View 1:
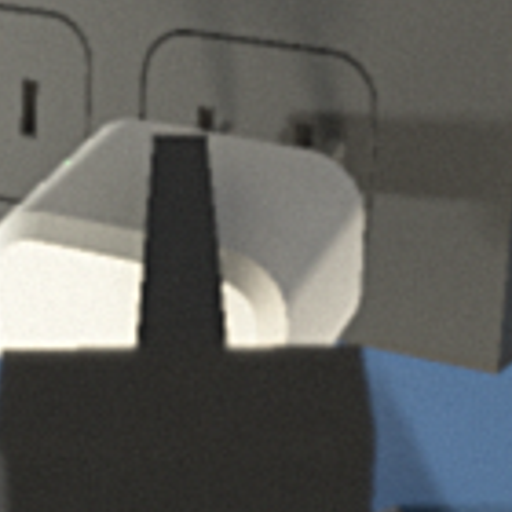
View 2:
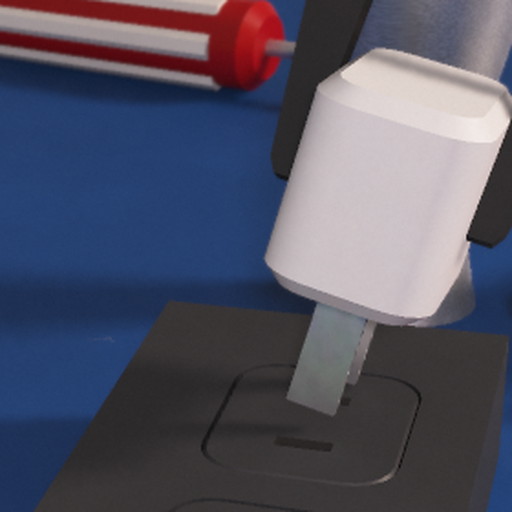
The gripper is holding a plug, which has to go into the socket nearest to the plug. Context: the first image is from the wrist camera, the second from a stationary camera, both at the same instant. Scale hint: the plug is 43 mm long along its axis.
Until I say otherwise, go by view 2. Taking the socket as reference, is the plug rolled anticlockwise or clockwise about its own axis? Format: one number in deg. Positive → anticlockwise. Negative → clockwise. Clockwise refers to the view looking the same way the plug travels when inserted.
-4

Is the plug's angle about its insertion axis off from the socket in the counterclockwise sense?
No.

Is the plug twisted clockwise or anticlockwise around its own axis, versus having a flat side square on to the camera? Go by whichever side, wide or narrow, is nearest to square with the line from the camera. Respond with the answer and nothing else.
Clockwise

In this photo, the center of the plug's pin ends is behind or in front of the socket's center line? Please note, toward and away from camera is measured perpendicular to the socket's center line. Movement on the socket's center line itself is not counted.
Behind

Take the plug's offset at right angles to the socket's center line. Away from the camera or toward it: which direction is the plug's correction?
Toward the camera.

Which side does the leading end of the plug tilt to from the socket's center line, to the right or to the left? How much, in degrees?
15° left

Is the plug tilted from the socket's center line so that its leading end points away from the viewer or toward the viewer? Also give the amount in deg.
5° toward
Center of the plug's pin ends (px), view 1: (283, 155)
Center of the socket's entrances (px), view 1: (252, 145)
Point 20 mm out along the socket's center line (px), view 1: (162, 175)
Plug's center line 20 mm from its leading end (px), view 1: (216, 233)
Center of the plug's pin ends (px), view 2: (321, 392)
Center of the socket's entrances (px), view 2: (313, 421)
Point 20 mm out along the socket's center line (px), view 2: (318, 278)
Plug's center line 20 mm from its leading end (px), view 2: (368, 252)
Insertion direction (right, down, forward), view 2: [0.07, 0.90, 0.43]
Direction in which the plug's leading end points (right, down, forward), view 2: [-0.20, 0.89, 0.40]
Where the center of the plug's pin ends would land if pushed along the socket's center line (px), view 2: (321, 403)
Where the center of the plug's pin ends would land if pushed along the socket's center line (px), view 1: (290, 152)

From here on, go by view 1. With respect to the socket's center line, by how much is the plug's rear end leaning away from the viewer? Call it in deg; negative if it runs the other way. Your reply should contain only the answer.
0
